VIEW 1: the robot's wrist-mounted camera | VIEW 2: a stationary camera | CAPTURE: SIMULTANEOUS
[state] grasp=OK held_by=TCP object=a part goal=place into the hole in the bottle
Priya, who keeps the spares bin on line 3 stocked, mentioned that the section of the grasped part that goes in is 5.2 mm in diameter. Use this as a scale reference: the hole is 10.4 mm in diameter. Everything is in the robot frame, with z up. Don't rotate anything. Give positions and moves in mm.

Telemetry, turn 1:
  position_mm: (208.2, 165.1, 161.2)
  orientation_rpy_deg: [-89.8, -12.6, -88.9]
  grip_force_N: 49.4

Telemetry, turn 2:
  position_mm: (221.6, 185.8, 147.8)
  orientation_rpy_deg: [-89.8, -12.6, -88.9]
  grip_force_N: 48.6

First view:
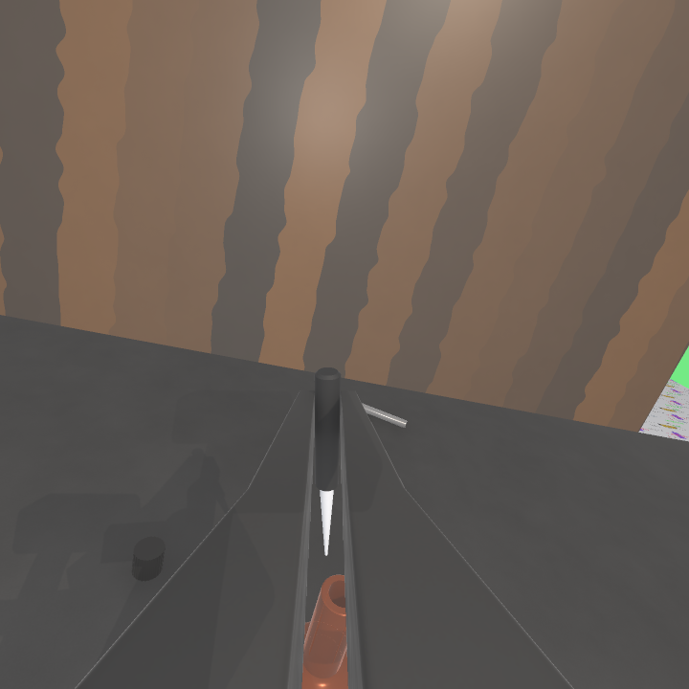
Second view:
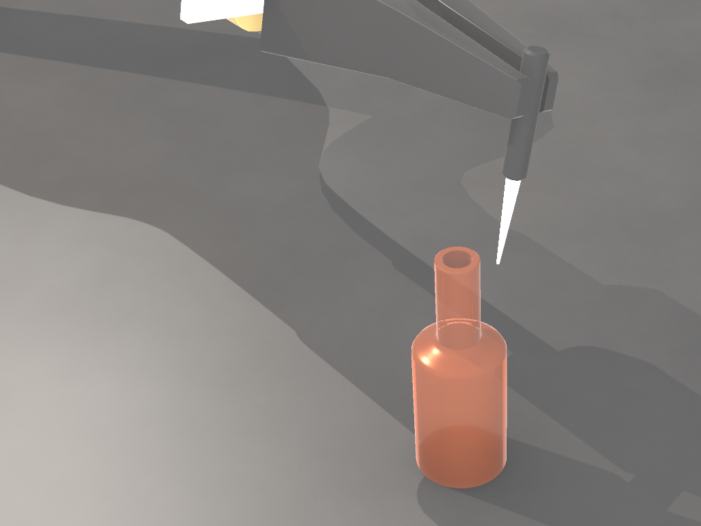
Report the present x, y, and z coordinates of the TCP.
(221.6, 185.8, 147.8)

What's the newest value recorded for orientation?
[-89.8, -12.6, -88.9]

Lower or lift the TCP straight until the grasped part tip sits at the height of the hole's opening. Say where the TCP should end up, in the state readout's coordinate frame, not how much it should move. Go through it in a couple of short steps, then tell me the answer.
Now at (221.6, 185.8, 147.8)
Move by (0.0, 0.0, -2.3)
x: 221.6 + 0.0 = 221.6
y: 185.8 + 0.0 = 185.8
z: 147.8 - 2.3 = 145.5
Answer: (221.6, 185.8, 145.5)

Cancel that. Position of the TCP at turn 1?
(208.2, 165.1, 161.2)
